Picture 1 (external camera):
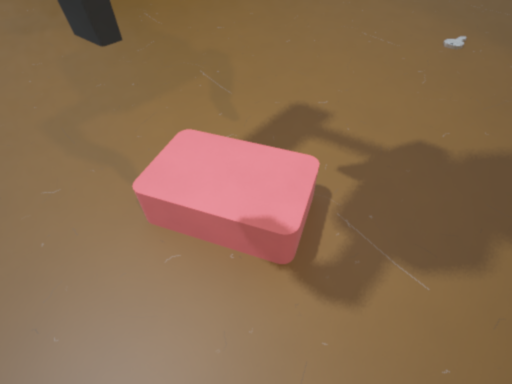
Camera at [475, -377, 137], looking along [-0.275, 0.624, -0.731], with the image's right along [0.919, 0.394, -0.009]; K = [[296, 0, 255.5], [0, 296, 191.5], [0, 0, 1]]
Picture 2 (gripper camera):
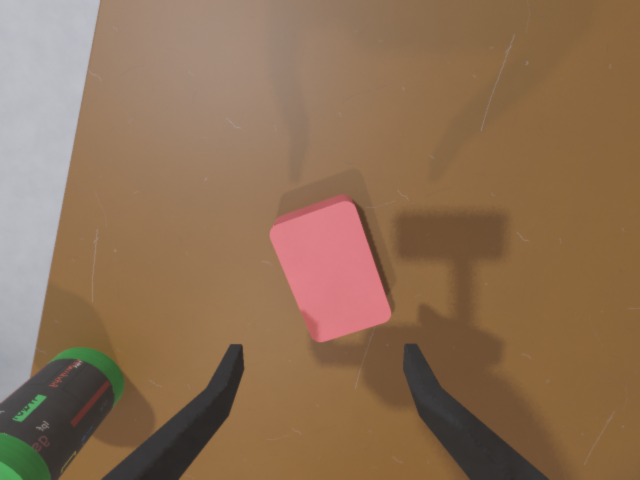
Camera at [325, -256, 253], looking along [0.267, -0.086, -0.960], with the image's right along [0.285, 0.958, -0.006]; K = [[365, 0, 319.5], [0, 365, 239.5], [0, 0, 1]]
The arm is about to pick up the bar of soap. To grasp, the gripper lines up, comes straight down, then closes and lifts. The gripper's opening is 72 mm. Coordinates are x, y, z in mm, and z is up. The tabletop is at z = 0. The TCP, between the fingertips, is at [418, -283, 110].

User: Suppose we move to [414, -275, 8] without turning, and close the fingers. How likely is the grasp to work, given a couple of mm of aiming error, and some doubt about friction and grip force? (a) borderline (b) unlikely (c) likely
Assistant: c

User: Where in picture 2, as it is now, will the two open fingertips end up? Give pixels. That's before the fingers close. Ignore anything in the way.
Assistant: [281, 266] and [382, 265]

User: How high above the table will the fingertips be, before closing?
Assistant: 8 mm

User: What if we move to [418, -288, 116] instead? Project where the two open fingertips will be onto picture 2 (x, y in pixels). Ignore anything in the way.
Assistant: [228, 368] and [393, 368]

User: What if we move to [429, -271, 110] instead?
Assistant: [276, 370] and [434, 370]

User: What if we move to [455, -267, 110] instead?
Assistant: [301, 414] and [453, 414]

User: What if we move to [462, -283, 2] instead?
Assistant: [292, 322] and [386, 322]
